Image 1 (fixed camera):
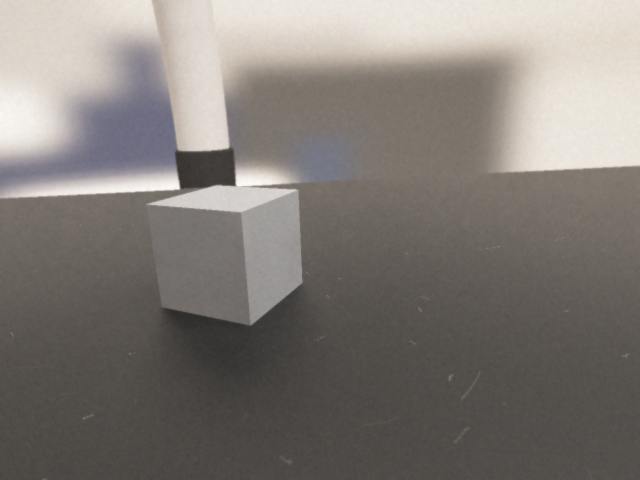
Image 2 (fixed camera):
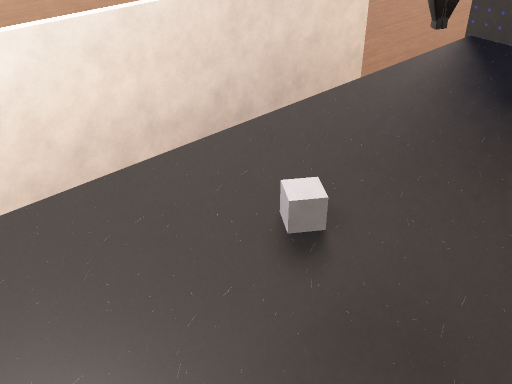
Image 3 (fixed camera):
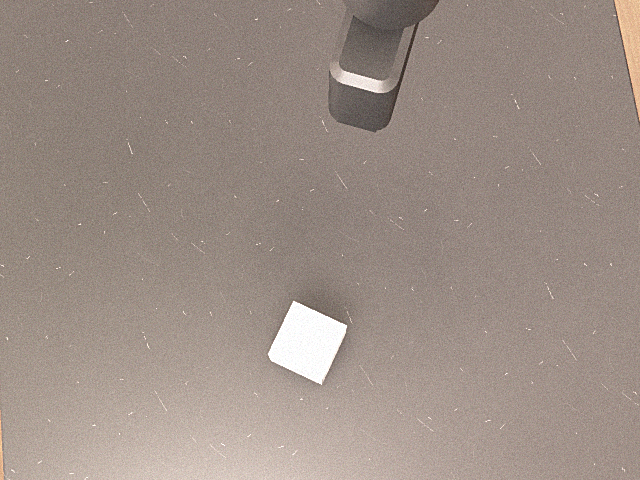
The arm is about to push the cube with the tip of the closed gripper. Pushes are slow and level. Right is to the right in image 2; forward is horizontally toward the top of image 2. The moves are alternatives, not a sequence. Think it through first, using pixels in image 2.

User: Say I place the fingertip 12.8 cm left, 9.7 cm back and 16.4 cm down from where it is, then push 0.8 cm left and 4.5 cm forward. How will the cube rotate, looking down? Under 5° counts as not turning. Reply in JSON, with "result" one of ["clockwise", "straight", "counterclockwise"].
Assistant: Center of mass: (303, 204)
Path: (302, 226) to (292, 200)
Looking along the push, its line passes 1.5 cm left of the center of mass.
Pushing on the left turns it clockwise.
Answer: {"result": "clockwise"}

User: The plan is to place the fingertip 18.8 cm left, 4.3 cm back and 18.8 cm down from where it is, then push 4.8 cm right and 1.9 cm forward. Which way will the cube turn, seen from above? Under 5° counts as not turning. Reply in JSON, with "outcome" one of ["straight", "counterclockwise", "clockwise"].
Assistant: Center of mass: (303, 204)
Path: (241, 214) to (286, 204)
Looking along the push, its line passes 1.8 cm left of the center of mass.
Pushing on the left turns it clockwise.
Answer: {"outcome": "clockwise"}

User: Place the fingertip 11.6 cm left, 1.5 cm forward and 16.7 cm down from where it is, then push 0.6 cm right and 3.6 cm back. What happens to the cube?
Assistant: Center of mass: (303, 204)
Path: (306, 170) to (314, 187)
Looking along the push, its line passes 1.5 cm left of the center of mass.
Pushing on the left turns it clockwise.
Answer: It slides, and turns clockwise by about 15° (seen from above).

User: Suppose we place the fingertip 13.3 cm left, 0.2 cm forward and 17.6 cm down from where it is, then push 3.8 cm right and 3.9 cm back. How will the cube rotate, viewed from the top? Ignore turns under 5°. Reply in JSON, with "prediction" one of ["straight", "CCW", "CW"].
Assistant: Center of mass: (303, 204)
Path: (292, 182) to (330, 202)
Looking along the push, its line passes 2.1 cm left of the center of mass.
Pushing on the left turns it clockwise.
Answer: {"prediction": "CW"}

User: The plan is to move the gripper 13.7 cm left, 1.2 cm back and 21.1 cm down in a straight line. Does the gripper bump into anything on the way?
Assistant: Path of the gripper's tip: (438, 27) to (287, 216)
Height above the table: 20.0 cm to -1.2 cm
After 19.0 cm, a finger hits the cube at (317, 177).
Answer: Yes.
